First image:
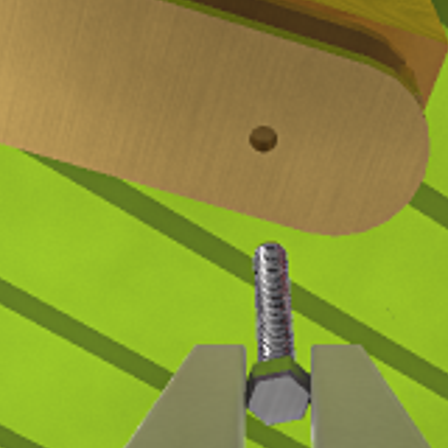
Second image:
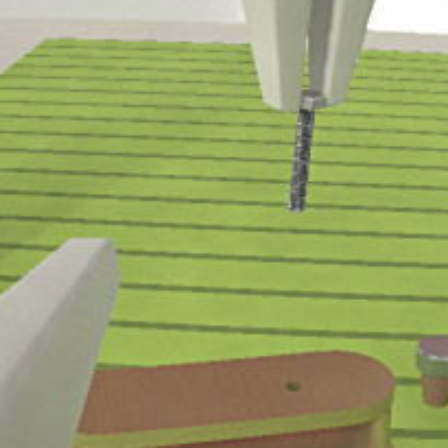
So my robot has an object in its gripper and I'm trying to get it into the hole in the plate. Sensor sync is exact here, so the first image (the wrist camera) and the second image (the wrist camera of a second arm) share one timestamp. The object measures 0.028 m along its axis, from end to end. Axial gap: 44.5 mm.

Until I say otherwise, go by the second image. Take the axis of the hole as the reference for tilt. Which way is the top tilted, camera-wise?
Toward the camera.
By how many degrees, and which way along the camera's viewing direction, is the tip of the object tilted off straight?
2° away from the camera
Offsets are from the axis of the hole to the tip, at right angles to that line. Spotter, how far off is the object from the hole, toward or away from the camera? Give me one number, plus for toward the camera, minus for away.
-3.1 mm
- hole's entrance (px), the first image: x=263, y=139
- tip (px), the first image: x=270, y=255
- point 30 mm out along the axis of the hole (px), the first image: x=260, y=224
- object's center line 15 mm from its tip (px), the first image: x=274, y=327
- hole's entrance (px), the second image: x=293, y=386
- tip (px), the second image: x=296, y=209
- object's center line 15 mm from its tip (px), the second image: x=302, y=147
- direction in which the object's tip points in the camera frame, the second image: [-0.13, 0.92, 0.37]
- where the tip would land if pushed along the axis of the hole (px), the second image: x=292, y=379
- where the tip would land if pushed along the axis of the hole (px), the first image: x=272, y=121
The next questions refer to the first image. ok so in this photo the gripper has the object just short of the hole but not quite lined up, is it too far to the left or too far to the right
too far to the right
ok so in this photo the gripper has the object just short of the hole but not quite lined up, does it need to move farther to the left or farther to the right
farther to the left
